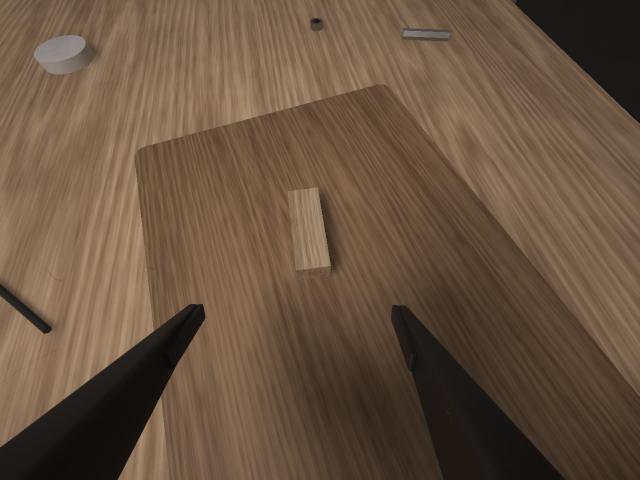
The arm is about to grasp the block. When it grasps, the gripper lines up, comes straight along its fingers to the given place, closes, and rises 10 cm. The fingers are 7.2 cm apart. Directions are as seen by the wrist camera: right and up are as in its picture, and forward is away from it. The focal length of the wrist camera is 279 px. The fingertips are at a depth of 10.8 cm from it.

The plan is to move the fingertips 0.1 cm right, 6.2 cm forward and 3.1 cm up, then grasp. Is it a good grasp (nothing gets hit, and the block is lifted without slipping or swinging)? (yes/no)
no

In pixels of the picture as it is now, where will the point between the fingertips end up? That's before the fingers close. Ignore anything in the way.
(307, 234)

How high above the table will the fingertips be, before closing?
2.0 cm
